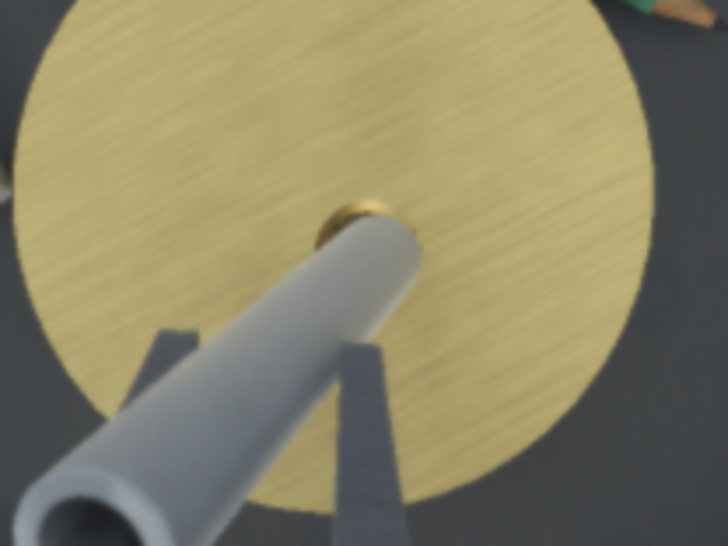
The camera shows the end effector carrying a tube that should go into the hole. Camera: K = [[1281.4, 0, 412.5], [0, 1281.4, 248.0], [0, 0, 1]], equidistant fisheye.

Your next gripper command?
Tilt the tube's back end 13° right and 11° up in the image, pivoting on its tip. Move the tube 1.5 mm left and 0.6 mm up in the image. Then guide it straight in.

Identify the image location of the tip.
(378, 258)

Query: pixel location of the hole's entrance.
(367, 254)

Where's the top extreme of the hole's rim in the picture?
(367, 210)

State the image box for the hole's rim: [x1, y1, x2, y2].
[324, 210, 411, 298]

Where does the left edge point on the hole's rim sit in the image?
(324, 254)

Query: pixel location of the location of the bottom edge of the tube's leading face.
(380, 300)

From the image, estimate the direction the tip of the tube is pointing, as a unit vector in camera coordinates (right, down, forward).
[0.17, -0.20, 0.96]

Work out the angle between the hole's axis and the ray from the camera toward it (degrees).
1

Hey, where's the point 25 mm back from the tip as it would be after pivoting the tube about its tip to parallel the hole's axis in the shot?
(383, 260)

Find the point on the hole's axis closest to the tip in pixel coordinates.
(369, 254)

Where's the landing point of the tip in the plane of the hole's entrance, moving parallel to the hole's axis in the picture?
(376, 257)
